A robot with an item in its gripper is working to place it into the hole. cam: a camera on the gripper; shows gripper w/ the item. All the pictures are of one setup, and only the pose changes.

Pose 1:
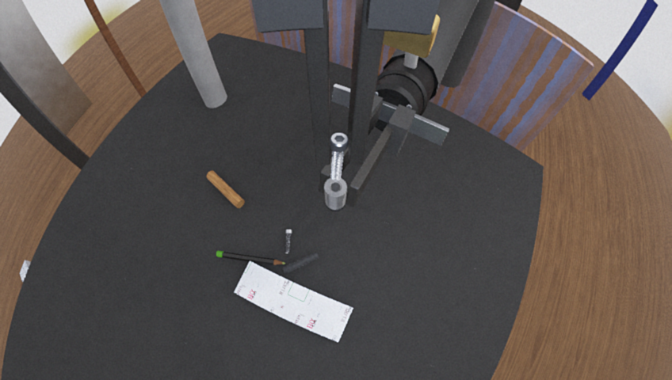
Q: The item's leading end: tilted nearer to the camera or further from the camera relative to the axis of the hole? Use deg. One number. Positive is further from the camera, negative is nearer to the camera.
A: -6

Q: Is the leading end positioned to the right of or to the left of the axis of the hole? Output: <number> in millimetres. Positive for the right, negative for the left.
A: 0

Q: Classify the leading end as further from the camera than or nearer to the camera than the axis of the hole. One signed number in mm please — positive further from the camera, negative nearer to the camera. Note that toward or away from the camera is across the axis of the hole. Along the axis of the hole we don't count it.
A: 2
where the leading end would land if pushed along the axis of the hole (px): [335, 183]

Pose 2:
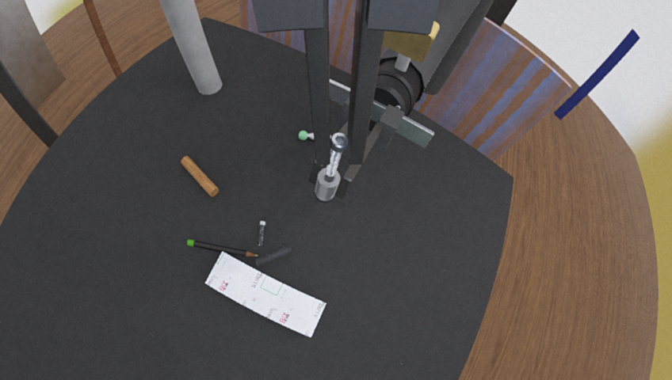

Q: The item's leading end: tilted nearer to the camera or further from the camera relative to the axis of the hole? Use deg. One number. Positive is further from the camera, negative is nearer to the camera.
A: 0

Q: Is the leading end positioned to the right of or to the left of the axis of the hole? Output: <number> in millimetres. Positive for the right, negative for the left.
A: 0

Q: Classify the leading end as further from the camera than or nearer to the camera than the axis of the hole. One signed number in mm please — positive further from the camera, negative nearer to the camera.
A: 0
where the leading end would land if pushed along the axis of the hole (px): [329, 176]

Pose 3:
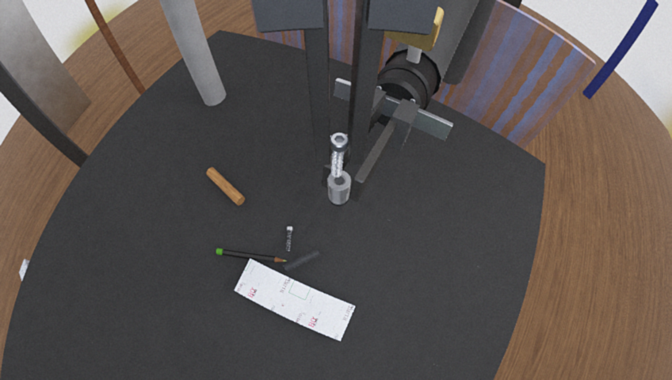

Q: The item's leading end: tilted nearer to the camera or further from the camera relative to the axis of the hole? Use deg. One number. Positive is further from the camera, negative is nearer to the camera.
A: -1

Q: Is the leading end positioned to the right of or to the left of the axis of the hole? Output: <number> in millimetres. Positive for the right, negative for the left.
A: -2

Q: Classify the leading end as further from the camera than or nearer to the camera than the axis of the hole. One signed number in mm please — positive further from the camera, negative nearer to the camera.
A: 3
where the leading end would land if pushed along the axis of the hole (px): [336, 175]

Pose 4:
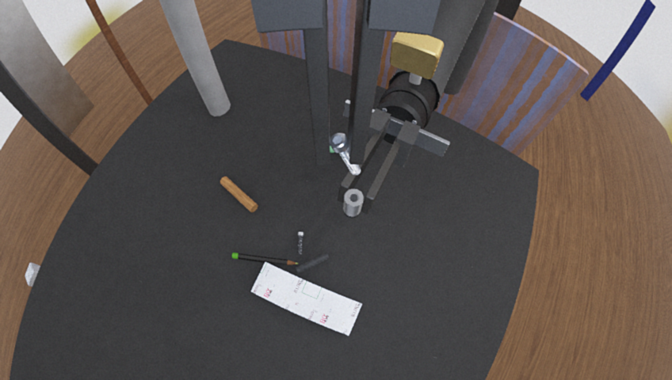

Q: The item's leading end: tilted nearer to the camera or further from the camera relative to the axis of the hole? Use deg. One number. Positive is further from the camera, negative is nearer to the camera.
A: 5

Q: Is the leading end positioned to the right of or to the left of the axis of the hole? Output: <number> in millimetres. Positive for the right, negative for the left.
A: -1
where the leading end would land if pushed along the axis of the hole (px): [352, 197]

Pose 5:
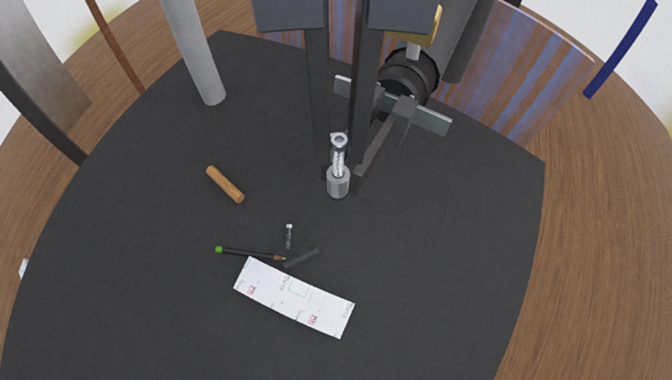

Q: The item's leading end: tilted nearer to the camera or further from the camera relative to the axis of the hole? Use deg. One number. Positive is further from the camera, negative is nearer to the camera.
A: 0

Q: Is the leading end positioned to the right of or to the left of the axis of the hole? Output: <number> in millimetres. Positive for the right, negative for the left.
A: 0

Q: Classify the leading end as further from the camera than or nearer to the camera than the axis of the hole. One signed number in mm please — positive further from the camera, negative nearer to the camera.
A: 0
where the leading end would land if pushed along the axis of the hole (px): [338, 173]
